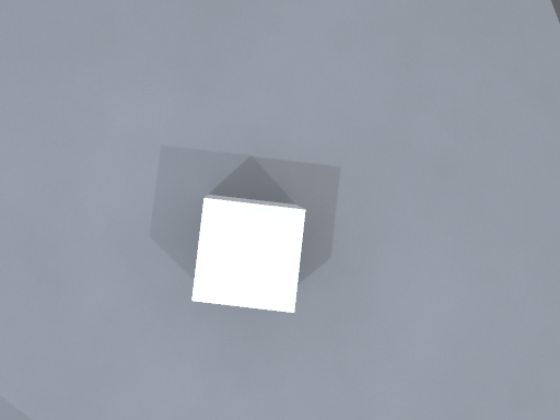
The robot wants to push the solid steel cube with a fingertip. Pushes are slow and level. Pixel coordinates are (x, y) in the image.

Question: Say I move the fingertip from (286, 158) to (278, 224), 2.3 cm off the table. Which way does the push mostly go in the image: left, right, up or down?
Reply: down

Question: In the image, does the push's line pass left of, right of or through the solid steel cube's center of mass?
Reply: Right of it

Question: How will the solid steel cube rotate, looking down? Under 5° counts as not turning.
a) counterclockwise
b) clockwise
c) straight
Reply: b
